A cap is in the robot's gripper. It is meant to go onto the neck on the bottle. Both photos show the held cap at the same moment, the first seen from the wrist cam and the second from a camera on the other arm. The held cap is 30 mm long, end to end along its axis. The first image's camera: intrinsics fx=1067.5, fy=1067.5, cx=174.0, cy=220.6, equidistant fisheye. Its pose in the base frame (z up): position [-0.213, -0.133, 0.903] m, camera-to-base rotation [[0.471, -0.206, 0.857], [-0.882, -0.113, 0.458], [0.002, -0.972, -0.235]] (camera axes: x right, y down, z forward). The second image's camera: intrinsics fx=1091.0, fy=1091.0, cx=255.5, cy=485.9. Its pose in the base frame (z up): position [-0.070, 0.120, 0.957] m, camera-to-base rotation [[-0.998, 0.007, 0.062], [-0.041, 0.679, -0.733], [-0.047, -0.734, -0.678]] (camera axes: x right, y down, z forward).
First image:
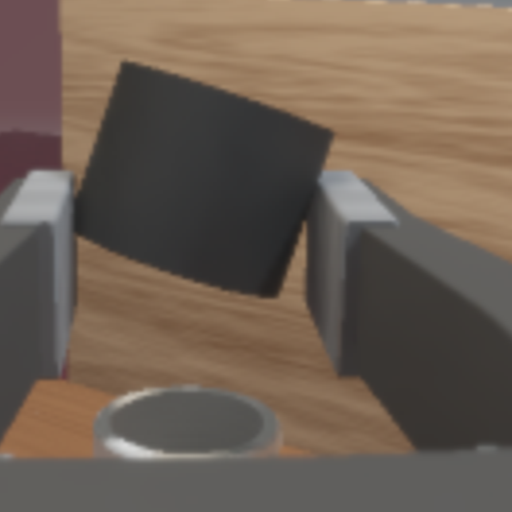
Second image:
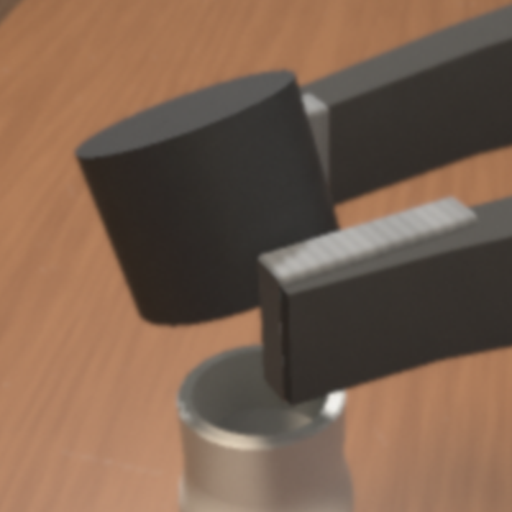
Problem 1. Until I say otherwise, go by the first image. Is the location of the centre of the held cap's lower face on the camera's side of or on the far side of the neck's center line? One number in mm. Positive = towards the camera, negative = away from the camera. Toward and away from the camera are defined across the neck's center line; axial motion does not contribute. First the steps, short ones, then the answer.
The first image: bottom at (173, 260), neck at (186, 420)
The second image: bottom at (240, 277), neck at (260, 391)
Let g be the gap along the axis, d the offset away from the first image's camera, and s the offset to the right in the first image
s ≈ -2.5 mm
In the first image it looks 27.9 mm out along the axis: 0.91 g + 0.41 d = 27.9
In the second image it looks -2.4 mm across the axis (right is positive): -0.92 d - 0.4 s = -2.4
Solving: g = 29.0 mm, d = 3.7 mm
=> -3.7
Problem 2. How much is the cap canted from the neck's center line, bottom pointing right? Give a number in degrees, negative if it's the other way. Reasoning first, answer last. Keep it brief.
Bottom at (173, 260)
30 mm back along its center line: (228, 97)
If it were straight, that would be at (173, 88)
The difference has a component of 55.5 px right
At about 5.85 px/mm, that's 55.5 / 5.85 = 9.5 mm
Its upper end leans asin(9.5 / 30) = 18° that way, so its bottom points left
=> -18
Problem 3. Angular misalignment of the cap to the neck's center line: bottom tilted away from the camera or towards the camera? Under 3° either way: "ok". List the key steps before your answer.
If it were straight, the cap would be seen about 74° from end-on
It's seen about 83° from end-on
Its upper end leans 83 - 74 = 9° away from the camera, so its bottom points towards the camera
=> Towards
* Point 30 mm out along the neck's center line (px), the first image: (188, 260)
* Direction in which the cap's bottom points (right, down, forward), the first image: [-0.32, 0.94, 0.08]
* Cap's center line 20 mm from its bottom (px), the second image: (203, 170)
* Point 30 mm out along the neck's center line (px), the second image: (253, 260)
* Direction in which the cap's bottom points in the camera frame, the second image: [0.31, 0.83, 0.46]
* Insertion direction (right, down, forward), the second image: [0.05, 0.73, 0.68]
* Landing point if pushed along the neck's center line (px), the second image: (248, 404)
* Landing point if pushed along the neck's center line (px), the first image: (173, 412)
